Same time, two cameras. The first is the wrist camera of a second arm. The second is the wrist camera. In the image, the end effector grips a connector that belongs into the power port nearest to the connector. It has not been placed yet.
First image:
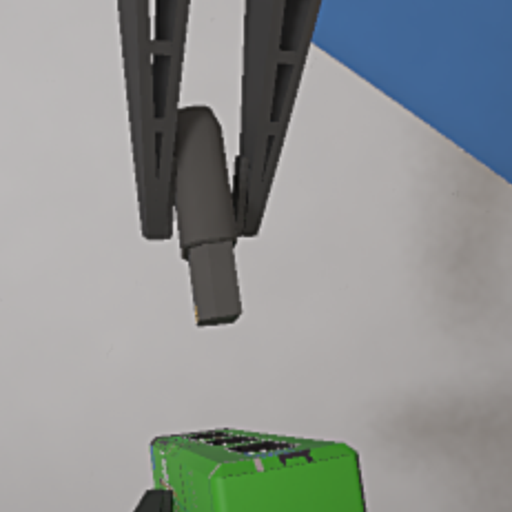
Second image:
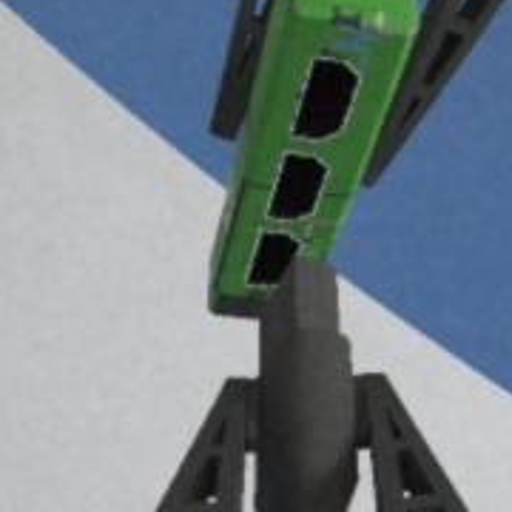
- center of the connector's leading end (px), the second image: (300, 288)
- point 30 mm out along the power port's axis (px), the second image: (300, 295)
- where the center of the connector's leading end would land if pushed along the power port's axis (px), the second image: (297, 183)
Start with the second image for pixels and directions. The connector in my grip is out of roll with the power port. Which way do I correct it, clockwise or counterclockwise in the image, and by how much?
Counterclockwise, by 7°.
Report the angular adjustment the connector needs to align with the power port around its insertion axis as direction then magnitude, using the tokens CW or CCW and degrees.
CCW 7
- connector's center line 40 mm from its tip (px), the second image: (304, 461)
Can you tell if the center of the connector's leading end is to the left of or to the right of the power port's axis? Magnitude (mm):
left, 0.2 mm
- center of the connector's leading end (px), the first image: (218, 321)
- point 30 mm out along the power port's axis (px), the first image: (213, 321)
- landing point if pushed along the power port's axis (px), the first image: (234, 440)
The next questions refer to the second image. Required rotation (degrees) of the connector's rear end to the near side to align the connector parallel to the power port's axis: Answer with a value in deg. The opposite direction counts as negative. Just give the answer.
0
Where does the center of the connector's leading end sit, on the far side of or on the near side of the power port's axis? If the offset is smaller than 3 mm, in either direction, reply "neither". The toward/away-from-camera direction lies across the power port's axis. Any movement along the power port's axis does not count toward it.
neither
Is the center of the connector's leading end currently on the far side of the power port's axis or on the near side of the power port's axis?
near side
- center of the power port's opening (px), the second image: (298, 188)
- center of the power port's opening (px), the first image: (229, 440)
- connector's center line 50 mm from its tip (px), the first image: (193, 130)
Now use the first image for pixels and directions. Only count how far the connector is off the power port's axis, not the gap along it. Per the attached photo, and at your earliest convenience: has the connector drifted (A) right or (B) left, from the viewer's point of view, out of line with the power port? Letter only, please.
A
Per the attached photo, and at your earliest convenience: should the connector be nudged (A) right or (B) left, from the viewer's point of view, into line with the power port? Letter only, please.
B
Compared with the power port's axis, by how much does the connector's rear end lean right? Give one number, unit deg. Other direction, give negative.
0
